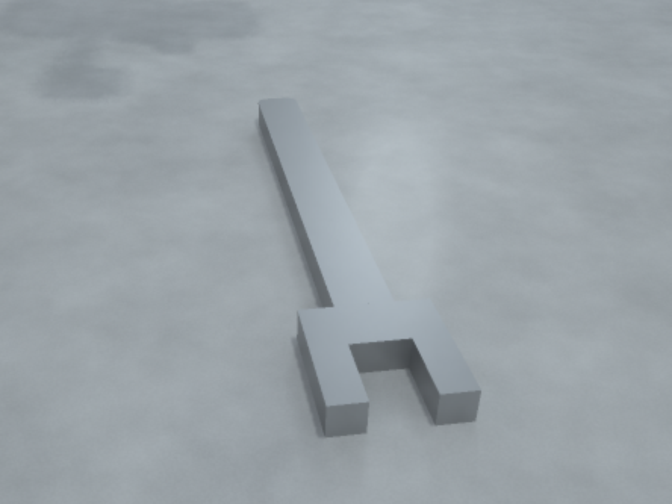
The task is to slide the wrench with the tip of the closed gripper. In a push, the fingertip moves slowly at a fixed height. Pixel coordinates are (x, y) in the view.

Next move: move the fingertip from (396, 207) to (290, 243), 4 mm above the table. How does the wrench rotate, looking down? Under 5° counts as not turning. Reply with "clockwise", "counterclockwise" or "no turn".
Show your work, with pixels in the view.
In the view, it goes mostly left.
The center of mass is at (325, 226). Projected to the push's height, it's at (324, 231).
The push's line passes through the center of mass.
Pushing left, through the center of mass, slides it with almost no turn.
Answer: no turn
